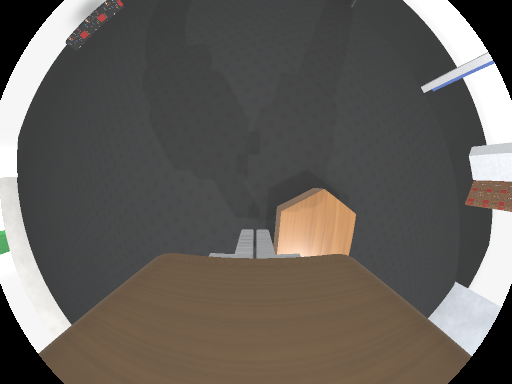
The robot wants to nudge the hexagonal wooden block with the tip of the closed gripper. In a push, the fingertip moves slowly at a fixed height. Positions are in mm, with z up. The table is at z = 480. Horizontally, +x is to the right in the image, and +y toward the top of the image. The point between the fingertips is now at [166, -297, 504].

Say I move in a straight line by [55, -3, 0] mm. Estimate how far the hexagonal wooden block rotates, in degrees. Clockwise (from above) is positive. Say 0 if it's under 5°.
0
